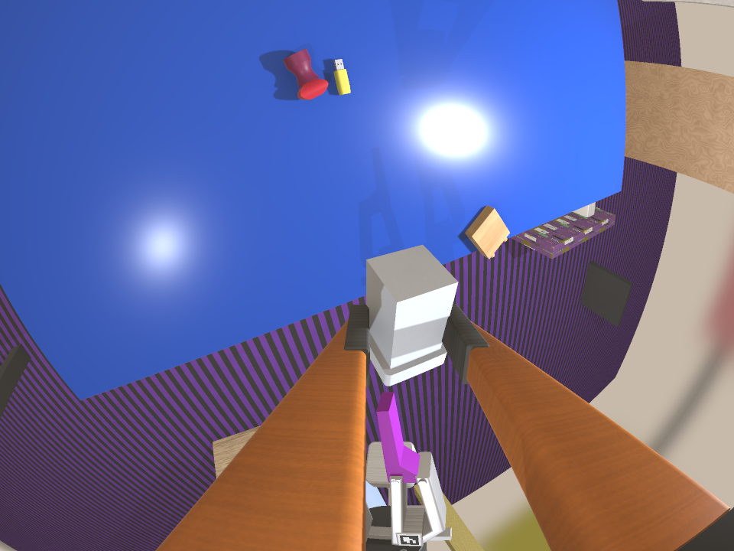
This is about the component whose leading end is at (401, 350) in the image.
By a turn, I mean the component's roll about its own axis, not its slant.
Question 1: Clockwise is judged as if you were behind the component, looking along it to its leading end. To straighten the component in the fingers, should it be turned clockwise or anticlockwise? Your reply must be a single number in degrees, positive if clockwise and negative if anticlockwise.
24

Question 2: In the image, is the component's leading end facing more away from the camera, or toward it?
away
